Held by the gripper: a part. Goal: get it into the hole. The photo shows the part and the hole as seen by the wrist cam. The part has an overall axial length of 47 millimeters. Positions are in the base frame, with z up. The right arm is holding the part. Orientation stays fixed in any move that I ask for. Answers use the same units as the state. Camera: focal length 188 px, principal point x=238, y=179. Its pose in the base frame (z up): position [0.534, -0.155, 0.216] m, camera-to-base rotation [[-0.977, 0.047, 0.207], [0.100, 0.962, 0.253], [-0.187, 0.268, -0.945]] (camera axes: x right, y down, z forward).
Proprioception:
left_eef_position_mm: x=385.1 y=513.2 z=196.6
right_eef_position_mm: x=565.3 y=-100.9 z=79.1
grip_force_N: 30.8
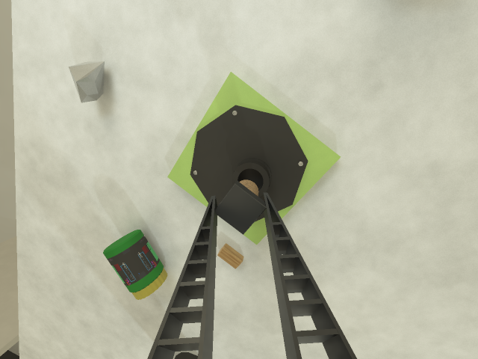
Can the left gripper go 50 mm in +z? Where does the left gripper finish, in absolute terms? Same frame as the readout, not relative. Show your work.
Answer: Now at x=385.1 y=513.2 z=196.6
Move by x=0.0 y=0.0 z=50.0
x: 385.1 + 0.0 = 385.1
y: 513.2 + 0.0 = 513.2
z: 196.6 + 50.0 = 246.6
Answer: x=385.1 y=513.2 z=246.6
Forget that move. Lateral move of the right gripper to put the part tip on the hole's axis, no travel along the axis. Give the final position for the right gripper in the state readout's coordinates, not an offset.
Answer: x=562.9 y=-106.9 z=79.1
